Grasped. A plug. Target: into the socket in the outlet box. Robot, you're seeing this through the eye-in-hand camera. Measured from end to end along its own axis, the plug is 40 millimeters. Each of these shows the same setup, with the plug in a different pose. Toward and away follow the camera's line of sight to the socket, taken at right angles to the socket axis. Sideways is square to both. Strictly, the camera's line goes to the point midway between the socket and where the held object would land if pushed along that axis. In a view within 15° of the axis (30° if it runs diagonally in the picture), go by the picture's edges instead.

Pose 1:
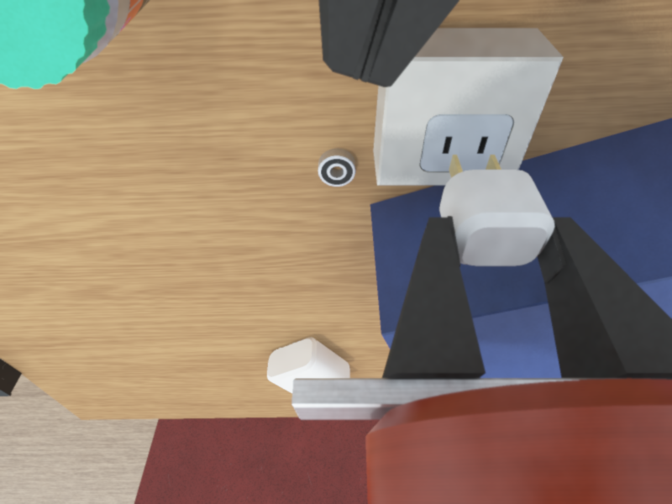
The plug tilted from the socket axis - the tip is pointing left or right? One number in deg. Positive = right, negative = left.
0
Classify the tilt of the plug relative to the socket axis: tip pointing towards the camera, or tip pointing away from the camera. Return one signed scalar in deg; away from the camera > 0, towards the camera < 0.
0
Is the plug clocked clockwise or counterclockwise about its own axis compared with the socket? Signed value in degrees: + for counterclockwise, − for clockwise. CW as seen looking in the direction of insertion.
0
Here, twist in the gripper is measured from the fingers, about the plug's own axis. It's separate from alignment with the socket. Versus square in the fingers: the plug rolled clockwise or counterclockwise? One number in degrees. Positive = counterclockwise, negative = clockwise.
0
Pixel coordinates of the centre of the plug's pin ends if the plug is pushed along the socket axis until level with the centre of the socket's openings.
(464, 145)

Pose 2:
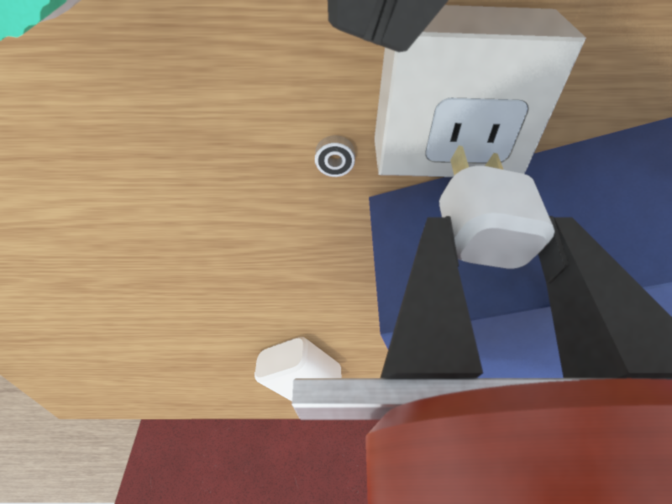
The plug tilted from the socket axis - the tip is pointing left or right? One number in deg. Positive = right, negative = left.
3
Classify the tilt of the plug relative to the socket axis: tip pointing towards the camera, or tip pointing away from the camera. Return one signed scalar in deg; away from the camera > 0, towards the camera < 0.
-4
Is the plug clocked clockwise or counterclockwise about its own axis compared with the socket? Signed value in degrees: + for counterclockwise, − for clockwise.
-11
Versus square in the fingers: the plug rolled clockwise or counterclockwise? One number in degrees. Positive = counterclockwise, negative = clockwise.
-13
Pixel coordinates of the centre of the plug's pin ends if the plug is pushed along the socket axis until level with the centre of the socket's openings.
(470, 148)

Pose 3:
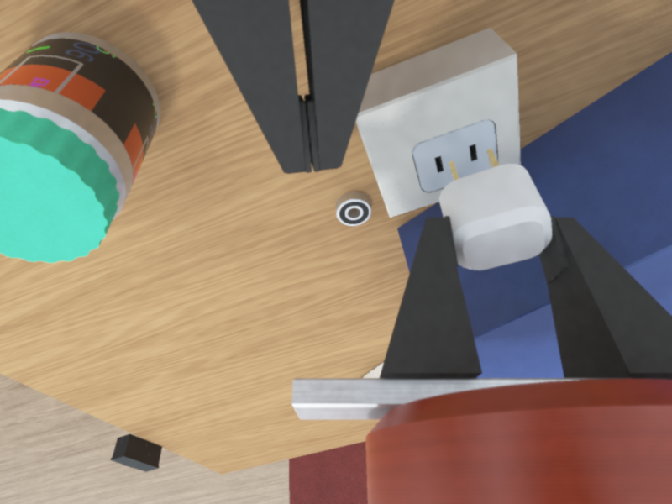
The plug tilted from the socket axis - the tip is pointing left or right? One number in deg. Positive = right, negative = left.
5
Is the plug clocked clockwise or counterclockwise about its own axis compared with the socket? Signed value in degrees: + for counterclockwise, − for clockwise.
4
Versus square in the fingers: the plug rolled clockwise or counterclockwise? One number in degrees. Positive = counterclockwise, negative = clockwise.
24
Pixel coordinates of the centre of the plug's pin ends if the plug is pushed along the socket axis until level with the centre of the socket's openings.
(462, 145)

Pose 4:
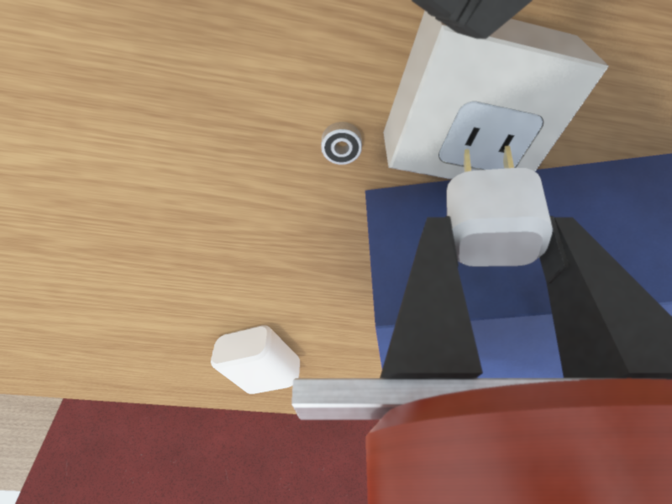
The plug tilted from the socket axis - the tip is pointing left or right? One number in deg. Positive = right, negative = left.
9
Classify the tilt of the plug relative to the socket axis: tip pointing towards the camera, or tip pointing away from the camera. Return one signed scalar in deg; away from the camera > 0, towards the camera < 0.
-1
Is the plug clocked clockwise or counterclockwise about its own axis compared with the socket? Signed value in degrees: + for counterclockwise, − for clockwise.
24
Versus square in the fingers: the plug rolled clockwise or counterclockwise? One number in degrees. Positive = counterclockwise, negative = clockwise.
12
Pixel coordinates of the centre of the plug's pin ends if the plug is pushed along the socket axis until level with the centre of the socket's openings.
(481, 144)

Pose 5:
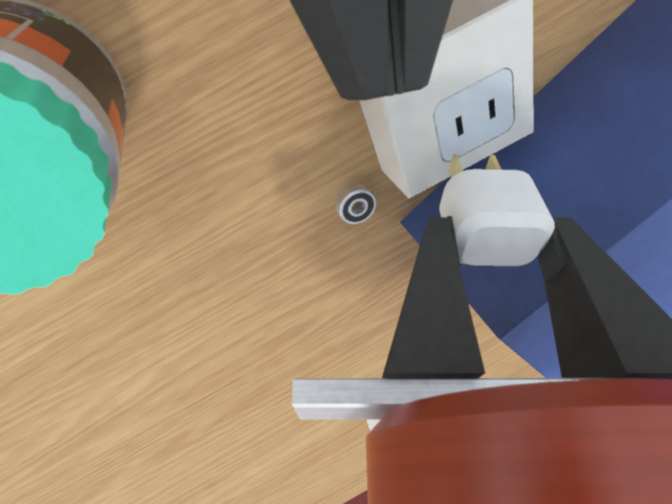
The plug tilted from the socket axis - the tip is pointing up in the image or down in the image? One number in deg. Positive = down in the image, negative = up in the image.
-18
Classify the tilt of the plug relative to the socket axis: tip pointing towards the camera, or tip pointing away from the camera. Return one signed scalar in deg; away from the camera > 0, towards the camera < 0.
12
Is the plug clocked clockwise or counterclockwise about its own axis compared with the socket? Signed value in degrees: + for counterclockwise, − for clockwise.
-20
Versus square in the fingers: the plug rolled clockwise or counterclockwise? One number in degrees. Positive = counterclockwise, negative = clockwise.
-1
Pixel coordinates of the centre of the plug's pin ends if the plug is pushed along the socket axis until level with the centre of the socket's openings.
(458, 152)

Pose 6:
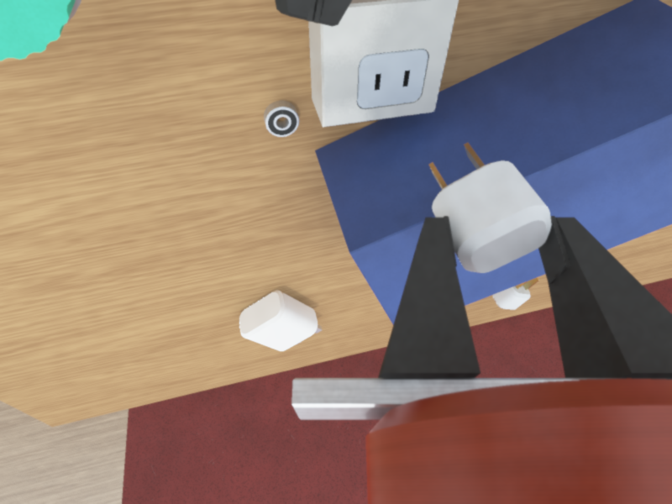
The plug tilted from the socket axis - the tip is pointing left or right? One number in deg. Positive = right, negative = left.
0
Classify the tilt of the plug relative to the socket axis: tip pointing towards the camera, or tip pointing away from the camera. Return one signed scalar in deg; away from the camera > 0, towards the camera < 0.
0
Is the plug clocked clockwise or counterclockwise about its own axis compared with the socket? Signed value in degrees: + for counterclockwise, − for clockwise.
29
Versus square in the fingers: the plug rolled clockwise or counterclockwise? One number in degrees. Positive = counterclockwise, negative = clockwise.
28
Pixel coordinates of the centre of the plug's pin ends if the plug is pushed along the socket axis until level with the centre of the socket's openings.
(396, 77)

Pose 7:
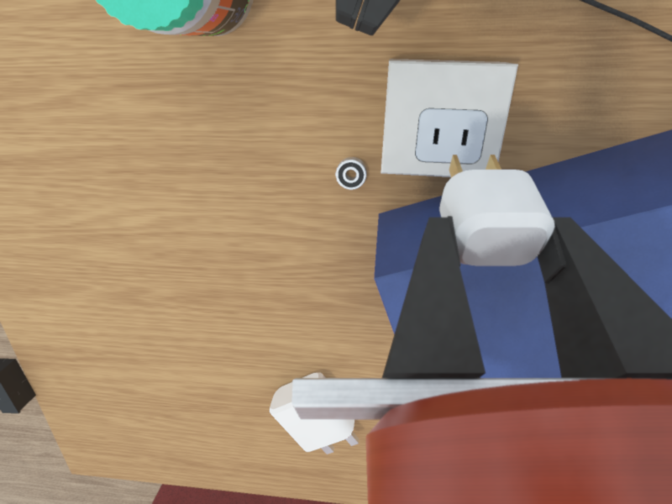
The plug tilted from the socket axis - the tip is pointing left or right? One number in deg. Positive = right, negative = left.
-6
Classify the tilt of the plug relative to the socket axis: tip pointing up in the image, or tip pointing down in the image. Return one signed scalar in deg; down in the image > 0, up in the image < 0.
-21
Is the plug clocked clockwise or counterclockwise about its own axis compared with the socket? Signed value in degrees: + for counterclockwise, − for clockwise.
0
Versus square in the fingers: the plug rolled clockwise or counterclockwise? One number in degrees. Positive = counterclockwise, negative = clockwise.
0
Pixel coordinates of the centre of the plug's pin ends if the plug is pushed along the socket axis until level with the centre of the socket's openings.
(451, 133)

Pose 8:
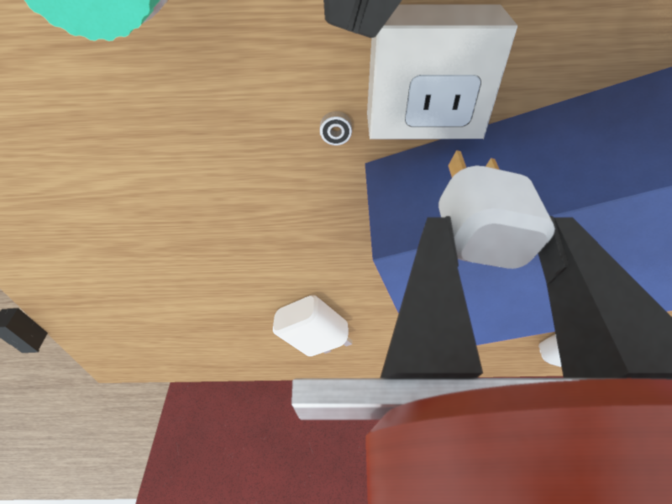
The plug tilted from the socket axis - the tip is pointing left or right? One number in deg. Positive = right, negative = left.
0
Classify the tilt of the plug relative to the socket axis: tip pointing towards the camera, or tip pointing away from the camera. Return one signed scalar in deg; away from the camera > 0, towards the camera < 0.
0
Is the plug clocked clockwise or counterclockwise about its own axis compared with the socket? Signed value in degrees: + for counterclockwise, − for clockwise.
-14
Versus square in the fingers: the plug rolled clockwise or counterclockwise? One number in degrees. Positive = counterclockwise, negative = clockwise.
-14
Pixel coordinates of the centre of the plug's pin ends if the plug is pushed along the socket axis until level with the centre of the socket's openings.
(444, 92)
